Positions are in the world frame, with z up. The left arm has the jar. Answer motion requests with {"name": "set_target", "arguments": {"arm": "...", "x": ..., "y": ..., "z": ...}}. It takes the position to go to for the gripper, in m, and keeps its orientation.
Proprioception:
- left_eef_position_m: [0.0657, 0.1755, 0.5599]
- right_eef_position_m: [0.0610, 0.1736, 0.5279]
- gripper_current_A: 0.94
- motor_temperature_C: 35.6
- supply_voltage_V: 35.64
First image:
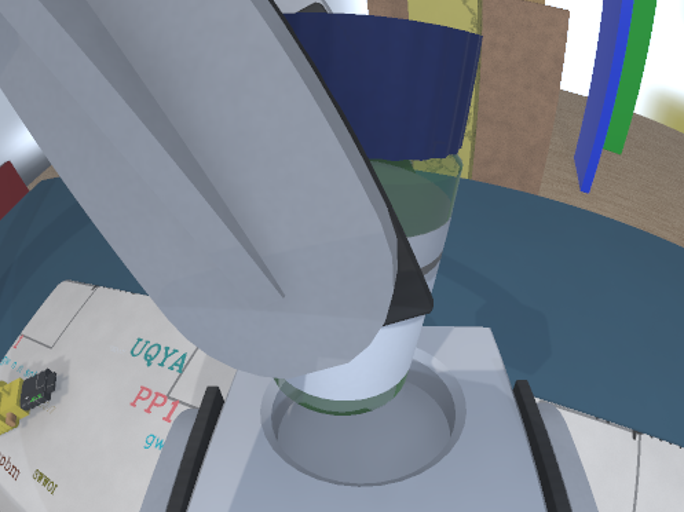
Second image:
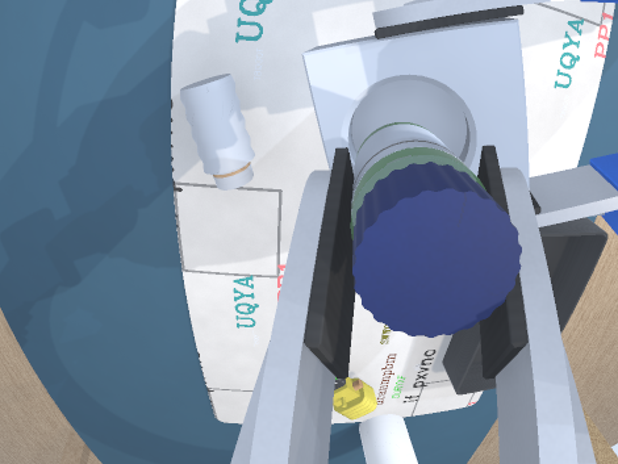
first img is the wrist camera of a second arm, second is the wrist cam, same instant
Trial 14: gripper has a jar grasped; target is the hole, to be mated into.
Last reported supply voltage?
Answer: 35.64 V
